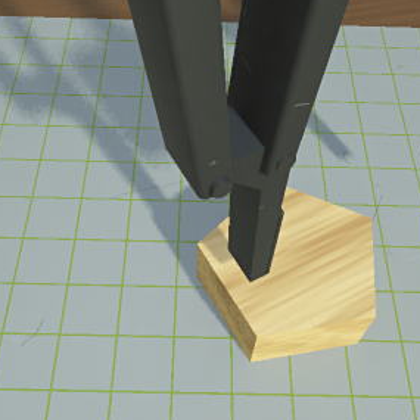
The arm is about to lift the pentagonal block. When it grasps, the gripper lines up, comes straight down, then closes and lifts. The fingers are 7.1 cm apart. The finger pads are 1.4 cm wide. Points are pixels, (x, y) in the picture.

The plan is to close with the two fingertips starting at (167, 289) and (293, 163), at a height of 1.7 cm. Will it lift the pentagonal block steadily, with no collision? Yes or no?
Yes
